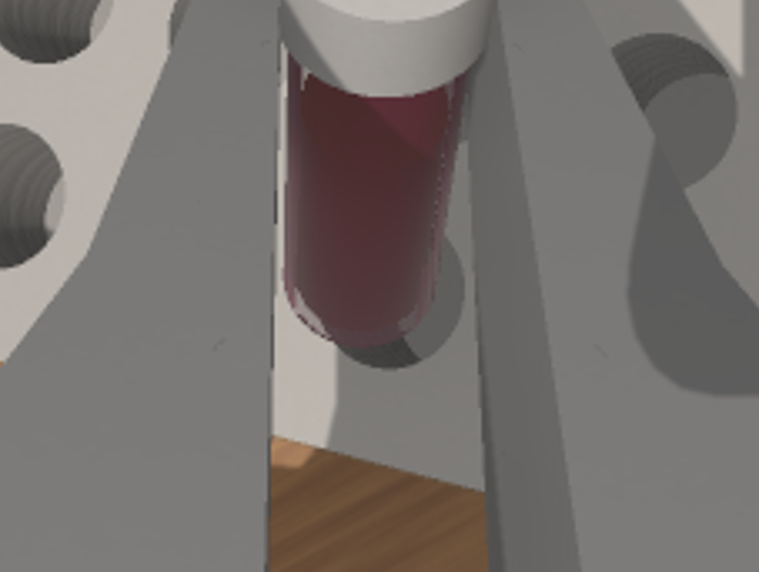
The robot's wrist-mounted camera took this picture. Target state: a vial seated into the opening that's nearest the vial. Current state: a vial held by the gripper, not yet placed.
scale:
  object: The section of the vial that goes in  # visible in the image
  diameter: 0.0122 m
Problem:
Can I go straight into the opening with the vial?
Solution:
Not yet. Swing the vial's tail end 26 deg toward the bottom of the picture and 16 deg away from the viewer, pivoting on its tip. Then push it straight in.

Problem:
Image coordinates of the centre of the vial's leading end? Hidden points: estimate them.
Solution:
(359, 281)

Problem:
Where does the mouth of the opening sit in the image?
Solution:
(389, 289)

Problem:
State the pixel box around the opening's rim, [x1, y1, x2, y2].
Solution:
[315, 211, 464, 368]

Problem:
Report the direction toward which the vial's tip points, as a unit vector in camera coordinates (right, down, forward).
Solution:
[-0.02, 0.54, 0.84]

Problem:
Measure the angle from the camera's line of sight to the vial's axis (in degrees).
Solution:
26 deg

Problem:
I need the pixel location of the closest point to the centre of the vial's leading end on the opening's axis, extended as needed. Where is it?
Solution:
(361, 284)

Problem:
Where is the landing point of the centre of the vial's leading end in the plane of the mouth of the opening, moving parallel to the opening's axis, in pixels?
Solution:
(387, 287)
